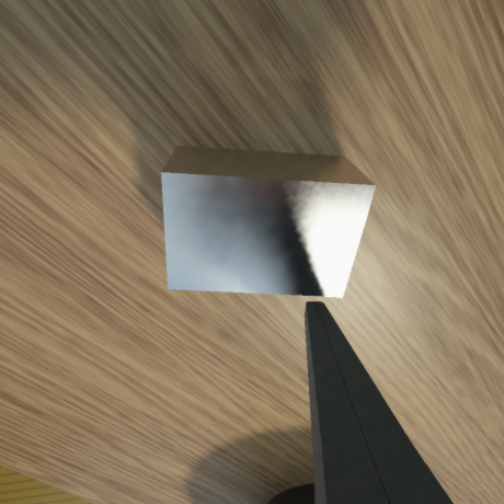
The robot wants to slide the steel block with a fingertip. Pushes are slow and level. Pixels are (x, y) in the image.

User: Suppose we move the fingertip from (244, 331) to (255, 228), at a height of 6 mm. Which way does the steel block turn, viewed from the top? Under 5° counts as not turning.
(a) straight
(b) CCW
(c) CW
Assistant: a
